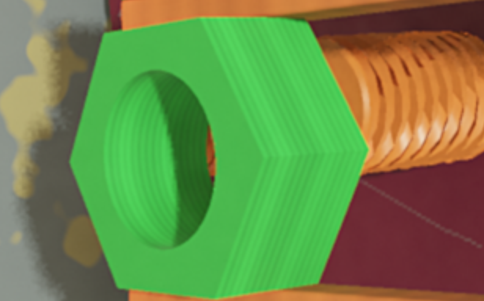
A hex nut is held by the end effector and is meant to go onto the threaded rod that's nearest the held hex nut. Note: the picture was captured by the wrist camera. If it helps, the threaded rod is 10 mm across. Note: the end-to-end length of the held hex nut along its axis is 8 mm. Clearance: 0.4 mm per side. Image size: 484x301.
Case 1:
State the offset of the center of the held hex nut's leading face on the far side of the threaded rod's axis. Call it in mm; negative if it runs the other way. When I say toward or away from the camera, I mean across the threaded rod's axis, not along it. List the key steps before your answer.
Leading end at (262, 152), threaded rod at (313, 108)
Gap along the axis ≈ 7.6 mm
Pushed straight on, it lands at (345, 142)
Its miss has a component of 28.7 px to the near side
Scale that way ≈ 10.9 px/mm
Offset = 28.7 / 10.9 = 2.6 mm
Answer: -2.6
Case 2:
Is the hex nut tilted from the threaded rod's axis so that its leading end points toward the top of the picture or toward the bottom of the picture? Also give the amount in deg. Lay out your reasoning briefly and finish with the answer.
Leading end at (262, 152)
10 mm back along its center line: (136, 161)
If it were straight, that would be at (137, 166)
The difference has a component of 5.3 px toward the top of the picture
At about 16.94 px/mm, that's 5.3 / 16.94 = 0.3 mm
Its tail end leans asin(0.3 / 10) = 2° that way, so its leading end points toward the bottom of the picture
Answer: down, 2°
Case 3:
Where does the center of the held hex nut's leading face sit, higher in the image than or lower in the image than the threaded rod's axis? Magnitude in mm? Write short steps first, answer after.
Leading end at (262, 152), threaded rod at (313, 108)
Gap along the axis ≈ 7.6 mm
Pushed straight on, it lands at (345, 142)
Its miss has a component of 37.7 px toward the bottom of the picture
Scale that way ≈ 14.72 px/mm
Offset = 37.7 / 14.72 = 2.6 mm
Answer: lower, 2.6 mm
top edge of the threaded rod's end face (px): (306, 38)
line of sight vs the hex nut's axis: 47°
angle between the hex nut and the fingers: 99°
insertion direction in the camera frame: [0.82, -0.10, 0.56]
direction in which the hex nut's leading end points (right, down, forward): [0.83, -0.07, 0.55]
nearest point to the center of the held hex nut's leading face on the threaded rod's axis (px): (230, 115)
